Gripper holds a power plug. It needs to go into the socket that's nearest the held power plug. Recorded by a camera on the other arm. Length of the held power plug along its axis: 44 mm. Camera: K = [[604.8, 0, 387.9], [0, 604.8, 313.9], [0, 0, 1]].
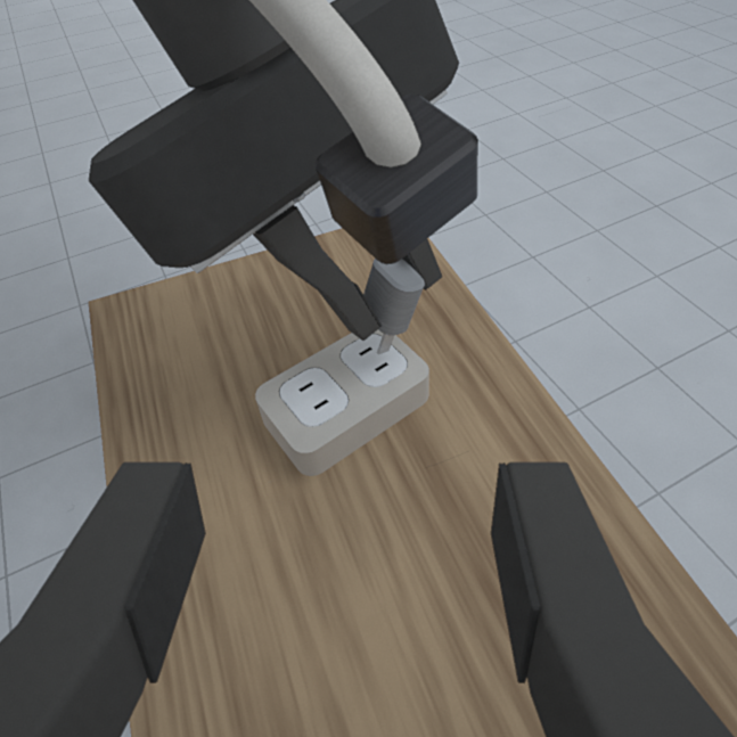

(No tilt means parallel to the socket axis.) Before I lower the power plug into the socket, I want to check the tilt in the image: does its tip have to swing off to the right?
Yes
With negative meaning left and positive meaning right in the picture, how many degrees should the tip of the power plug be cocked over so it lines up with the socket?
18°
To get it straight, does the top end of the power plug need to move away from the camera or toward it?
Toward
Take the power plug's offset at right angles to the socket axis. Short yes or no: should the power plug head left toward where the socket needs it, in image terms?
Yes
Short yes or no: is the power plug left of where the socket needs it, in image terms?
No
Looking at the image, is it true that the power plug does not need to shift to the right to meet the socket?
Yes
